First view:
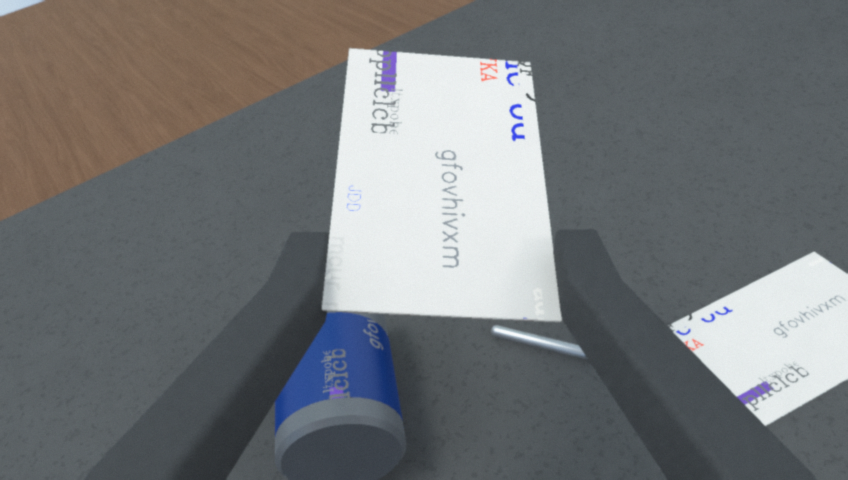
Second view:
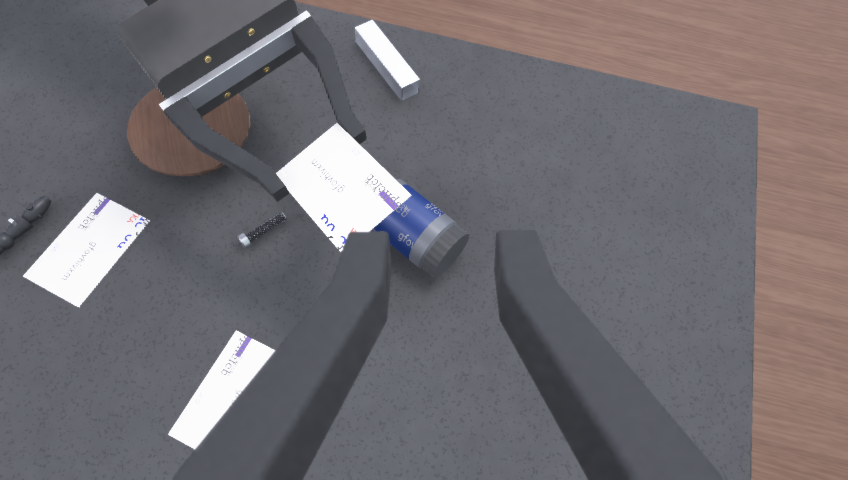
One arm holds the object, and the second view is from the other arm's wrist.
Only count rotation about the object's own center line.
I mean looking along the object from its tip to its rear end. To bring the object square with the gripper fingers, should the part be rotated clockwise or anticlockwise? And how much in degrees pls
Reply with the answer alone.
7° clockwise

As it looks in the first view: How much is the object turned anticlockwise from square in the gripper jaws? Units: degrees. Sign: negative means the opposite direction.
-7

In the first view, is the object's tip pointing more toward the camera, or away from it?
Away
